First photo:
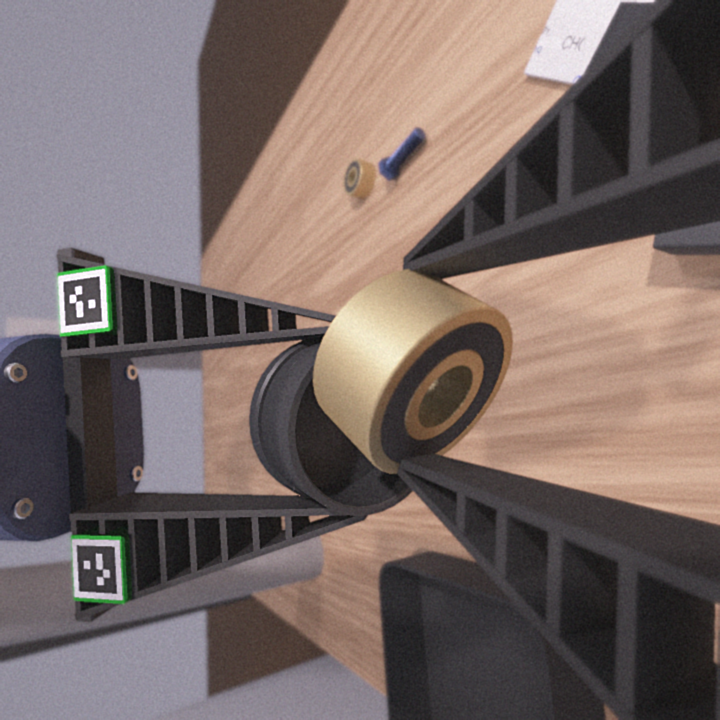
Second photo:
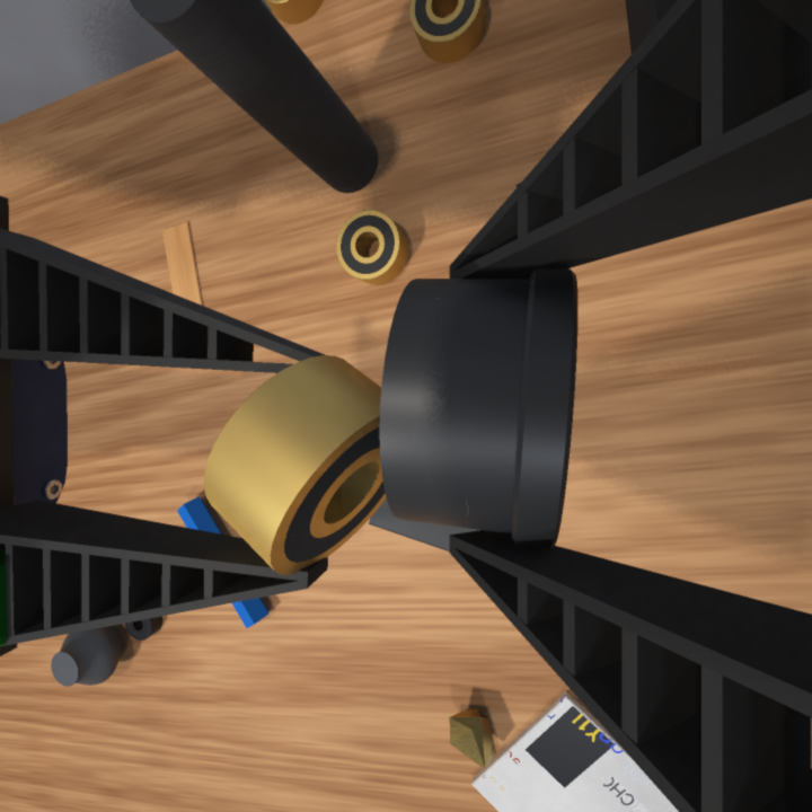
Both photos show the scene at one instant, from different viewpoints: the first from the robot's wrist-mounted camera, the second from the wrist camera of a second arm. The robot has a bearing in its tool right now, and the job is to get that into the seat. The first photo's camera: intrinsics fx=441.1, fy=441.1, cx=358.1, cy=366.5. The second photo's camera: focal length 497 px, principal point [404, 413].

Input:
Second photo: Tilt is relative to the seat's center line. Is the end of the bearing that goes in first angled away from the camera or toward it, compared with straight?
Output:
toward
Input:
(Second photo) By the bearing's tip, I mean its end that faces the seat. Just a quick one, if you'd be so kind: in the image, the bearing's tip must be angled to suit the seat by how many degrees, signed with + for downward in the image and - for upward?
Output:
-31°
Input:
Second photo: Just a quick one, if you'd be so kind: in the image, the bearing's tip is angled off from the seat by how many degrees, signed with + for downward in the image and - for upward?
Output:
+31°
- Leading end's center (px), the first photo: [387, 351]
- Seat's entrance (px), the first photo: [372, 426]
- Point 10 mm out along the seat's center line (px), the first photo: [397, 432]
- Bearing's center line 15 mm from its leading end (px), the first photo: [439, 391]
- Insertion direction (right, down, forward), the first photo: [-0.49, -0.01, 0.87]
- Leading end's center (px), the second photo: [352, 493]
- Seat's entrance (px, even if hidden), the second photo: [414, 400]
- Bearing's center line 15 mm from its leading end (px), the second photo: [295, 442]
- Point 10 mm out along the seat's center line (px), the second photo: [359, 396]
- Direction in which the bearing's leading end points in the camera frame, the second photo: [0.74, 0.56, -0.36]
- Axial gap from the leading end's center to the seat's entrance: 9.5 mm
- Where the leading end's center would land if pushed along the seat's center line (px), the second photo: [406, 499]
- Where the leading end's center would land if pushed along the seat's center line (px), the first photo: [364, 352]
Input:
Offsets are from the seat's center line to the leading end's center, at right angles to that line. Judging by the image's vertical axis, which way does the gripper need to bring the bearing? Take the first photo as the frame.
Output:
Down
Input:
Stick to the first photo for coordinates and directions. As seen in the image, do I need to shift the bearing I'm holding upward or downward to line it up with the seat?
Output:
downward
